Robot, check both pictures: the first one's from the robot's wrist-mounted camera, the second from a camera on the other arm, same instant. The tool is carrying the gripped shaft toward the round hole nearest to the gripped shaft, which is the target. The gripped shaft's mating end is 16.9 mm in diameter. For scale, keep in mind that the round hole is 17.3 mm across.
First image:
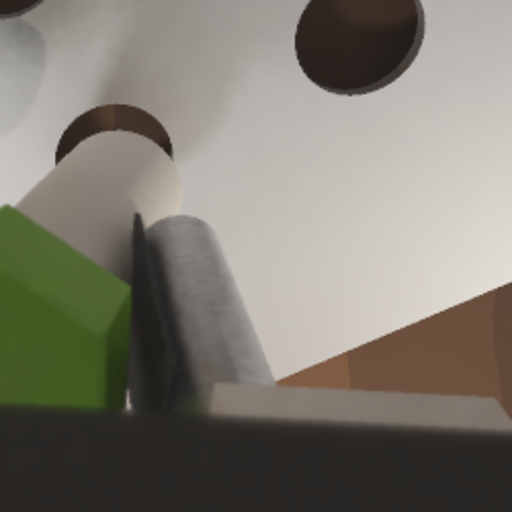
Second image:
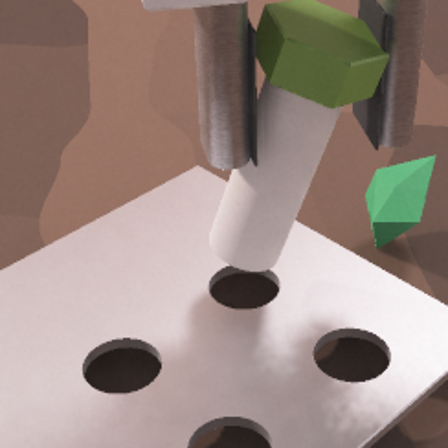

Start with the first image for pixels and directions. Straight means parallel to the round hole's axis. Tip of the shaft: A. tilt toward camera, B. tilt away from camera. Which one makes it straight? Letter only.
A

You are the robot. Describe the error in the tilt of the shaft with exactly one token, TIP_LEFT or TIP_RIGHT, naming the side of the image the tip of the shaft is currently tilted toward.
TIP_RIGHT

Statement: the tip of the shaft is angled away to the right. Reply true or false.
true

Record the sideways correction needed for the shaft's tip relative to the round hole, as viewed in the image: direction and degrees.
Left, 16°
